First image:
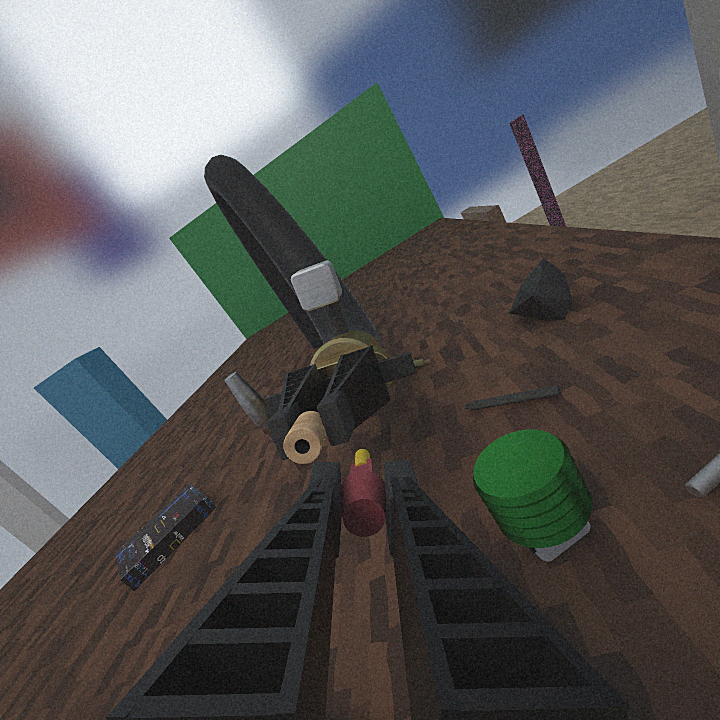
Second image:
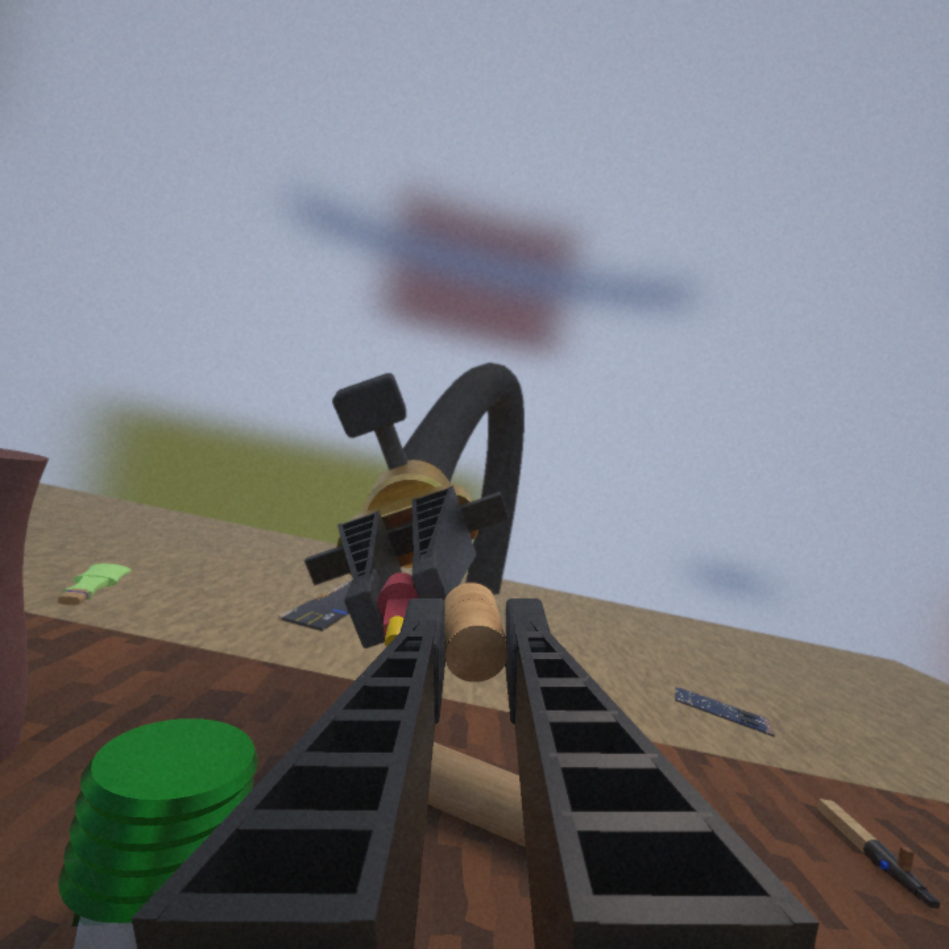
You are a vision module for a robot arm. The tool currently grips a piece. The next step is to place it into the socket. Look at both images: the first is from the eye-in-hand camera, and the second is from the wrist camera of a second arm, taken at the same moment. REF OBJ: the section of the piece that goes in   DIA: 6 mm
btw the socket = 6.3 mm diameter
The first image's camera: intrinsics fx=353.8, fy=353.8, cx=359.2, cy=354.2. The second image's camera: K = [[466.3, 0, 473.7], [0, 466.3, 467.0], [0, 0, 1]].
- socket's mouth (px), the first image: [302, 446]
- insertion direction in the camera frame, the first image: [0.03, -0.14, 0.99]
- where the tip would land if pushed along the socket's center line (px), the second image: [394, 644]
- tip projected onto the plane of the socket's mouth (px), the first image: [362, 454]
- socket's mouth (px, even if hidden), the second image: [469, 607]
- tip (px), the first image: [362, 455]

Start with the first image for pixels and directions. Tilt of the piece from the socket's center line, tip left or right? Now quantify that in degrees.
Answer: 3 degrees left

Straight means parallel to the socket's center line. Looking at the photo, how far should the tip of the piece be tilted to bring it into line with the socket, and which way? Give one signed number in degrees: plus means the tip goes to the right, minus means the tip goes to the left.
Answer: 3°
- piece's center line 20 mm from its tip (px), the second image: [398, 613]
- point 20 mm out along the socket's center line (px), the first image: [291, 468]
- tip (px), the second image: [394, 643]
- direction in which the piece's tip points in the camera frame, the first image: [0.00, -0.19, 0.98]
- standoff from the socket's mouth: 0.05 cm

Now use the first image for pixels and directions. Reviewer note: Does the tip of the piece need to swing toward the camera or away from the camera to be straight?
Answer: The tip needs to swing 2° away from the camera.
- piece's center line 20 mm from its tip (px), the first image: [363, 480]
